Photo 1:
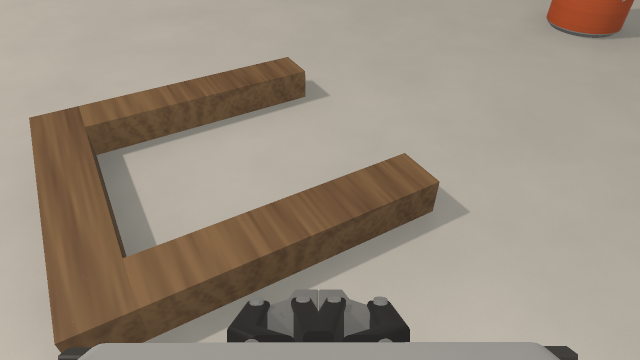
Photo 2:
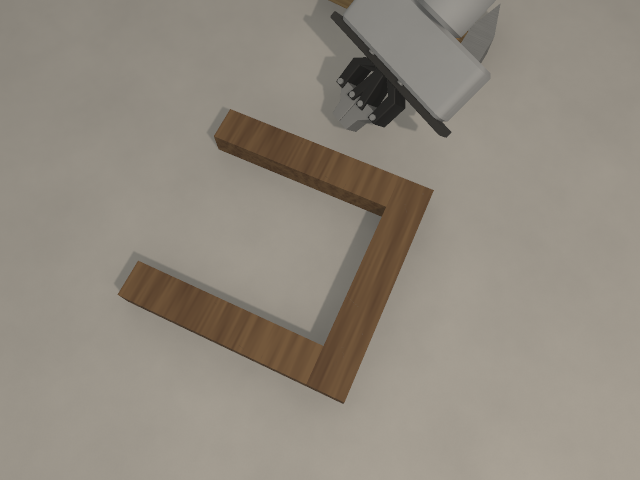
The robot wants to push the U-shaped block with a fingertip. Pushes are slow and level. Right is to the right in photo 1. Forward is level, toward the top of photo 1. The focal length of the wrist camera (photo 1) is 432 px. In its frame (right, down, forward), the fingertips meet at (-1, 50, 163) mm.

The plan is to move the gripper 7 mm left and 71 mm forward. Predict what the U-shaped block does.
It slides, and turns counterclockwise by about 15° (seen from above).
